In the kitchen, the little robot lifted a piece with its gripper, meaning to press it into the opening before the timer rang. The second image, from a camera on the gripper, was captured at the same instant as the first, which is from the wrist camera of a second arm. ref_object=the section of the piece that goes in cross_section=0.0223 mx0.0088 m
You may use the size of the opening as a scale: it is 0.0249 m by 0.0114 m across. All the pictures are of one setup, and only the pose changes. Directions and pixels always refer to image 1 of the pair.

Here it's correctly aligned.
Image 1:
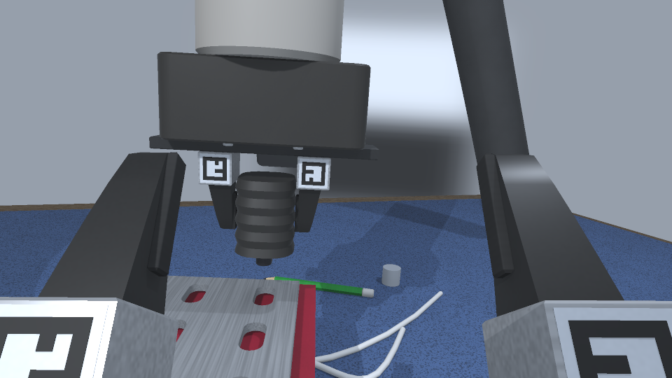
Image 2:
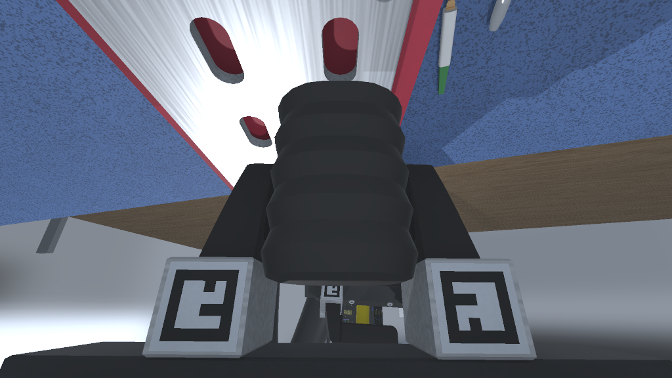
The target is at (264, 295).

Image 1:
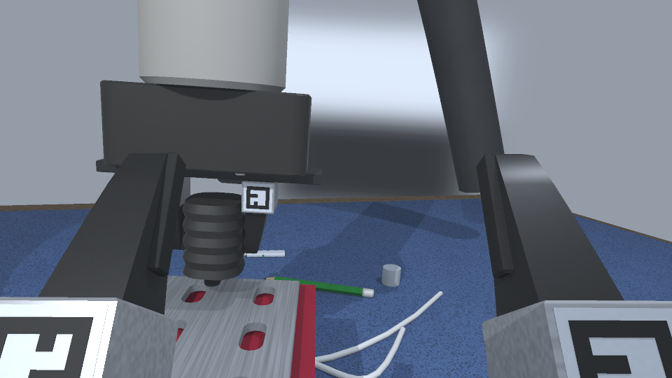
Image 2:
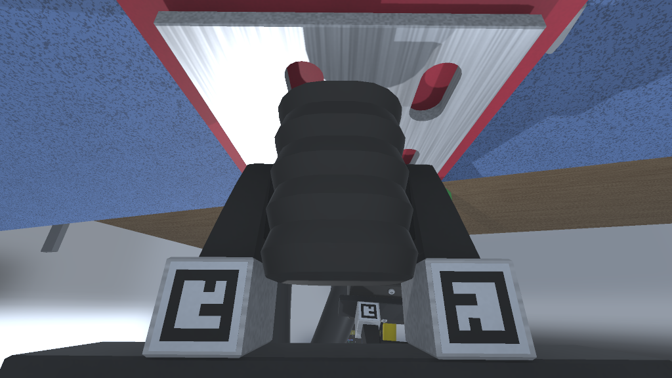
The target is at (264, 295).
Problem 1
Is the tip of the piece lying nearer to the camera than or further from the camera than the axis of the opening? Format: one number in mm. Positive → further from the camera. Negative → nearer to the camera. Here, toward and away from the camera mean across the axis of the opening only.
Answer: 8
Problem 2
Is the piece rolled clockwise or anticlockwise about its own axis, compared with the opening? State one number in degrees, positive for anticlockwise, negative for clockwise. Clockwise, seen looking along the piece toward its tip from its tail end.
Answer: 0
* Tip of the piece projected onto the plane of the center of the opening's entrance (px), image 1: (215, 291)

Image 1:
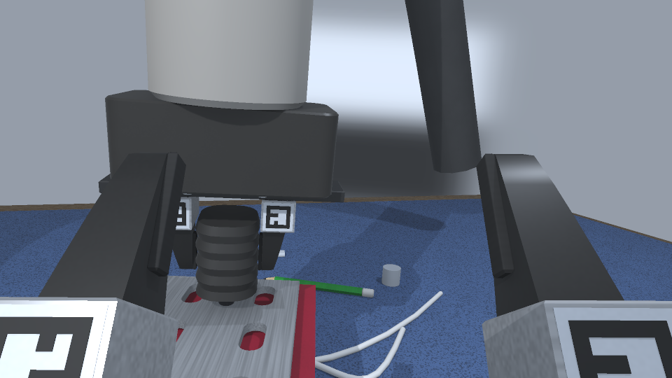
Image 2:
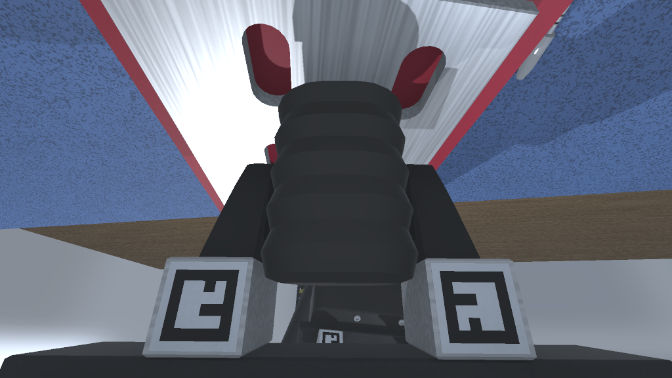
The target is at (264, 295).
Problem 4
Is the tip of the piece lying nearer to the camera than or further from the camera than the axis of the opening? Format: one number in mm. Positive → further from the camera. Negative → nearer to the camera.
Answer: -5
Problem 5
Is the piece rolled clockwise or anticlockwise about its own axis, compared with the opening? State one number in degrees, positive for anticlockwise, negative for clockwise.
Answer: 7
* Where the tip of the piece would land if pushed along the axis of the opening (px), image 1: (227, 300)
